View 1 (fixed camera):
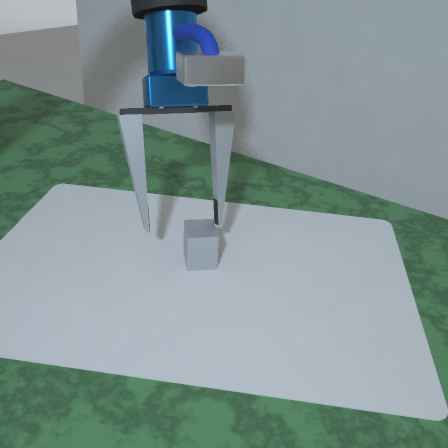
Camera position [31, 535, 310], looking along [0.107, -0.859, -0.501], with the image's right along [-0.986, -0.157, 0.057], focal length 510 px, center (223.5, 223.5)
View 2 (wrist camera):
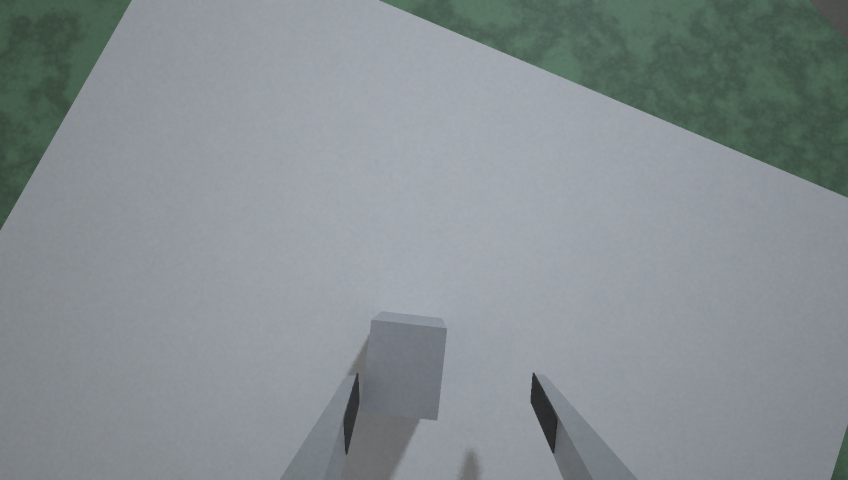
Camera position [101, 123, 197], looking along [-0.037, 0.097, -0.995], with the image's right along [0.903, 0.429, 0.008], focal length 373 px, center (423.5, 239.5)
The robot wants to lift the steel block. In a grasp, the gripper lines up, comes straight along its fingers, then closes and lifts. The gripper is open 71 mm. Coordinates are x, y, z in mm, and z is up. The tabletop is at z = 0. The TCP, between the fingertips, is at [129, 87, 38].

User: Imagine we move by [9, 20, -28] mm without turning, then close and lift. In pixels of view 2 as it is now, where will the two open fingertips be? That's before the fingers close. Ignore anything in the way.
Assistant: [402, 340] and [546, 340]

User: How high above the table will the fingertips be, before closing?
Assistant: 10 mm

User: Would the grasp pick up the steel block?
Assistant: No.
